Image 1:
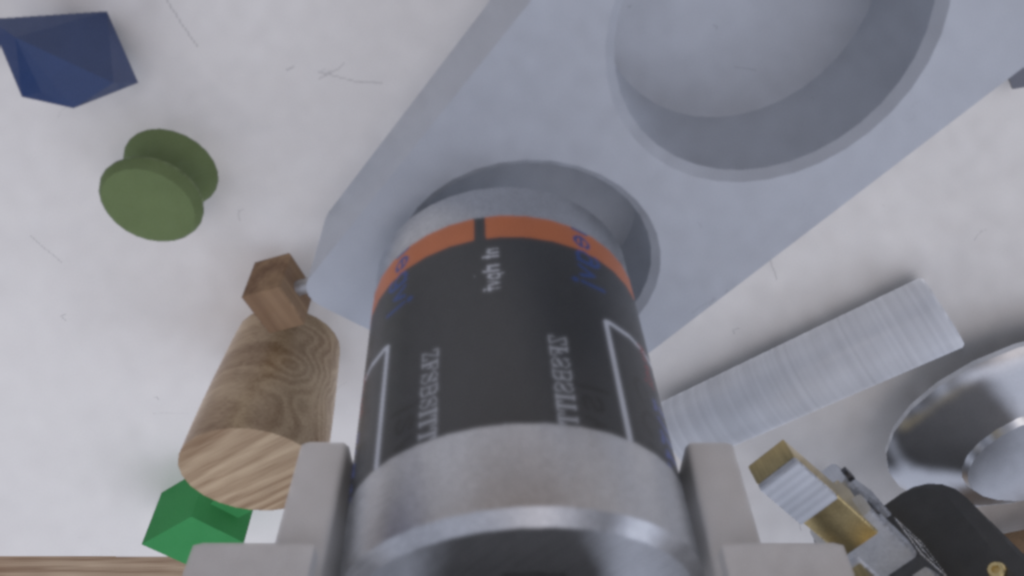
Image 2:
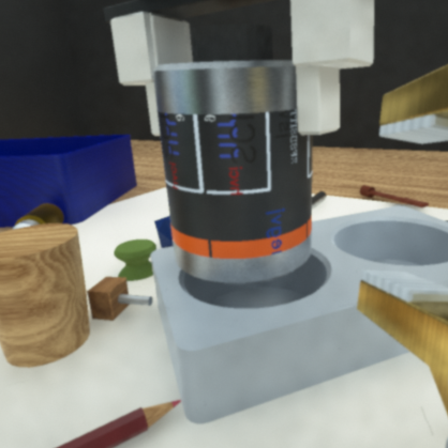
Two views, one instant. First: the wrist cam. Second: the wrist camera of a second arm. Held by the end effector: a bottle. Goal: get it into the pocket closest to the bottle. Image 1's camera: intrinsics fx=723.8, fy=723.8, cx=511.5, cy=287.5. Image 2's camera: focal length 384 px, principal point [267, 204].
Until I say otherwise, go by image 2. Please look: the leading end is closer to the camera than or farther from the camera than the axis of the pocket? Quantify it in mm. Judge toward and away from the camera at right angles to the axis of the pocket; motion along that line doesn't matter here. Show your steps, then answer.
Image 2: leading end at [243, 252], pocket at [255, 267]
Image 1: leading end at [501, 284], pocket at [527, 274]
Let g be the gap along the axis, d the offset away from image 2's camera, and s the offset to the right in image 2
s ≈ -4.7 mm
In image 2 it looks 7.1 mm out along the axis: 0.9 g + 0.44 d + 0.01 s = 7.1
In image 1 it looks 2.1 mm out along the axis: 0.65 g - 0.66 d - 0.38 s = 2.1
Solving: g = 5.5 mm, d = 5.0 mm
Final answer: 5.0 mm farther

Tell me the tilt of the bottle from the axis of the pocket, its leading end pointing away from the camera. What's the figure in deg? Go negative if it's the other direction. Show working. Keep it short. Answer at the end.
If it were straight, the bottle would be seen about 67° from end-on
It's seen about 64° from end-on
Its back end leans 67 - 64 = 3° closer to the camera, so its leading end points farther from the camera
Final answer: 3

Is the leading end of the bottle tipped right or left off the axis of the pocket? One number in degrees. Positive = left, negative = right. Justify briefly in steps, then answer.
Leading end at [243, 252]
50 mm back along its center line: [237, 141]
If it were straight, that would be at [236, 140]
The difference has a component of 1.4 px right
At about 2.45 px/mm, that's 1.4 / 2.45 = 0.6 mm
Its back end leans asin(0.6 / 50) = 1° that way, so its leading end points left
Final answer: 1
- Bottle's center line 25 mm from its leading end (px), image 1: [506, 361]
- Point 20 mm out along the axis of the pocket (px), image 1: [531, 330]
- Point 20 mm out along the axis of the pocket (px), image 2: [252, 225]
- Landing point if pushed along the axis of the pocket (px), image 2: [244, 263]
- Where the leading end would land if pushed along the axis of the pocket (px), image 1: [501, 269]
